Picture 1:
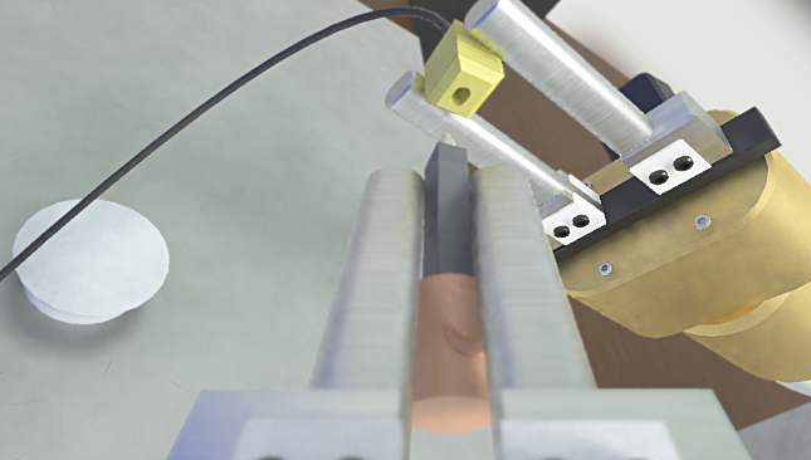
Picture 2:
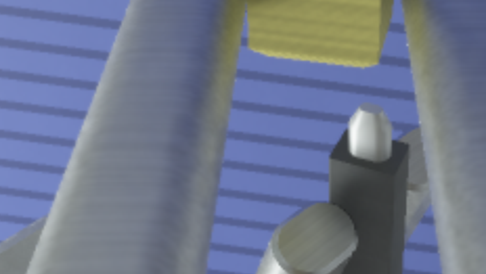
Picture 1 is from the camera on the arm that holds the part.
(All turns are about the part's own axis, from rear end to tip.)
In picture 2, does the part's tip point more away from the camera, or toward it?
Toward

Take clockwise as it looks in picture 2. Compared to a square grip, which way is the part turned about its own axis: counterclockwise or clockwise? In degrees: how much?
Counterclockwise, 21 degrees

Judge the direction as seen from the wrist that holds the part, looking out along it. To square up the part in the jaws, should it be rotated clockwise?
No
